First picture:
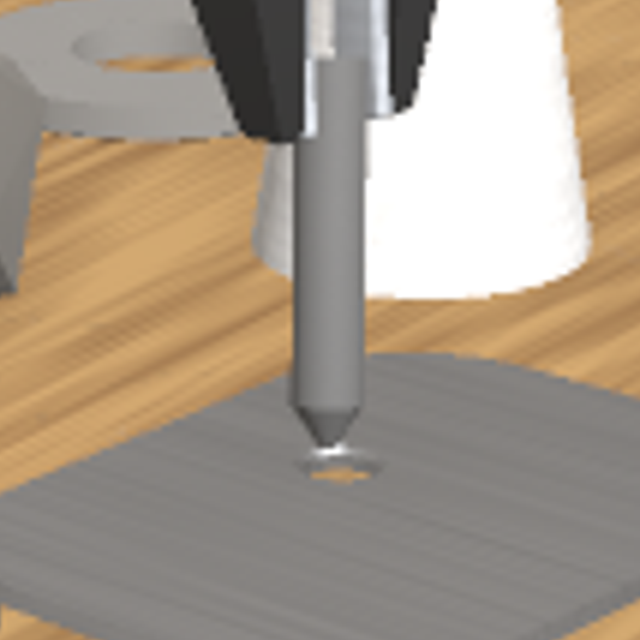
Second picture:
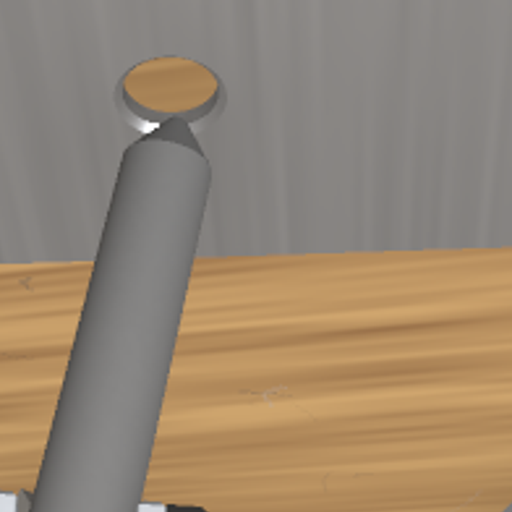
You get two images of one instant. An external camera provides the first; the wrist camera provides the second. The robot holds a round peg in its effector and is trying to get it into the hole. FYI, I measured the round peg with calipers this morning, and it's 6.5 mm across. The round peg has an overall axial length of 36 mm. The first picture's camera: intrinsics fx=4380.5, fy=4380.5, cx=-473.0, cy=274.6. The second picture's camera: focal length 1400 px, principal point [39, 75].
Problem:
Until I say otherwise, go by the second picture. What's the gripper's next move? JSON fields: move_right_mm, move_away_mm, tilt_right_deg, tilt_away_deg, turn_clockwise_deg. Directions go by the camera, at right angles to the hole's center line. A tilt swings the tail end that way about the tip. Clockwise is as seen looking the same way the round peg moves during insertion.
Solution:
{"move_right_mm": -0.6, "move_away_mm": -1.1, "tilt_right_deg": 11, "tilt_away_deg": -10, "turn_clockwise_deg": 0}
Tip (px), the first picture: [327, 447]
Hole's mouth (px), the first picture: [340, 463]
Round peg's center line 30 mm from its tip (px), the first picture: [330, 119]
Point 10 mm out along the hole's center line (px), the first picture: [341, 360]
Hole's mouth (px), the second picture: [170, 98]
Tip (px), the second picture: [177, 122]
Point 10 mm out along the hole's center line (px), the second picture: [168, 200]
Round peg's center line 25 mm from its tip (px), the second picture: [100, 442]
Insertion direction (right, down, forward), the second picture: [0.08, -0.69, 0.72]
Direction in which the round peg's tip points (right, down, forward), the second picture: [0.25, -0.79, 0.56]
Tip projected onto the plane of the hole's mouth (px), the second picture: [177, 108]
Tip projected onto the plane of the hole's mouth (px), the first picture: [327, 461]
